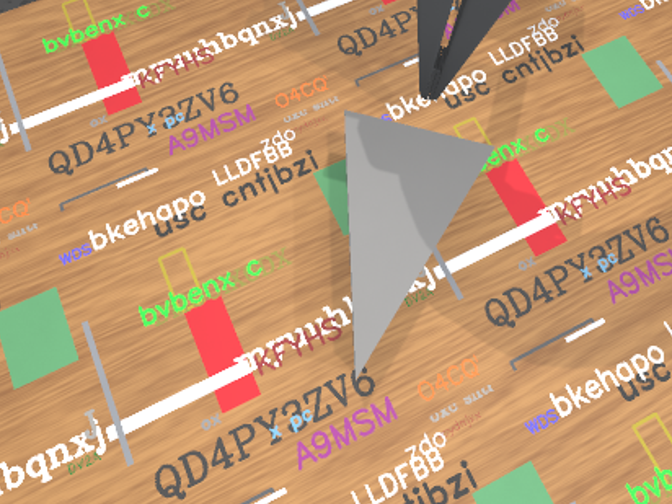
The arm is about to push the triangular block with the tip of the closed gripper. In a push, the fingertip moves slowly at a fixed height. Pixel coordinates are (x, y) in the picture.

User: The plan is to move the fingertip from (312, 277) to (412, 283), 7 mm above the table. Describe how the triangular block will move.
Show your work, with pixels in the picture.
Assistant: In the picture, it goes mostly right.
The center of mass is at (394, 219). Projected to the push's height, it's at (391, 227).
The push's line passes below the center of mass.
Pushing right, below the center of mass, turns it counterclockwise.
Answer: It slides, and turns counterclockwise by about 45° (seen from above).
